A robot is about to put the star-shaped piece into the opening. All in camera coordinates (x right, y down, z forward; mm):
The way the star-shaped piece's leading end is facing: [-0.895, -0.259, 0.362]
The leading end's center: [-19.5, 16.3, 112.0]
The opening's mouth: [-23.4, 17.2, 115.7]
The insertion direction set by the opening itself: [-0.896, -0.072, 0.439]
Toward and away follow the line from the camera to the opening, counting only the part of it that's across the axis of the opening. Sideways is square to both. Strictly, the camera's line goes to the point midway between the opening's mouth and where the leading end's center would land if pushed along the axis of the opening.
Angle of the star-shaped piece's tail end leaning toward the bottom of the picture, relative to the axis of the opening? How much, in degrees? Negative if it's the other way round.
+9.7
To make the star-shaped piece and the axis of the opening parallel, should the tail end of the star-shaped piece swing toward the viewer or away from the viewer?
toward
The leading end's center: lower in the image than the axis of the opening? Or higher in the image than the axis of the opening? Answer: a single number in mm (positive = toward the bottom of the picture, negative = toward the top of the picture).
-0.8
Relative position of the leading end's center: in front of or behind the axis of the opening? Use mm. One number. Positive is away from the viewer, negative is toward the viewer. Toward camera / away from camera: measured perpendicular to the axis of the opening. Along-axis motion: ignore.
-1.9
